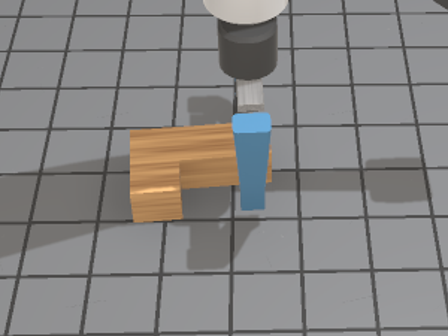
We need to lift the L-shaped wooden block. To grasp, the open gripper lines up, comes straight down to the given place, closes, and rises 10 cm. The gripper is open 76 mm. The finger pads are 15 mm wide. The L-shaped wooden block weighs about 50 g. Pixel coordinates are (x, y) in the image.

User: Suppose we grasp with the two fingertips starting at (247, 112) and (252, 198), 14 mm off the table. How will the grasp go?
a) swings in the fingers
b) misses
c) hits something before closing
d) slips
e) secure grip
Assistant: e
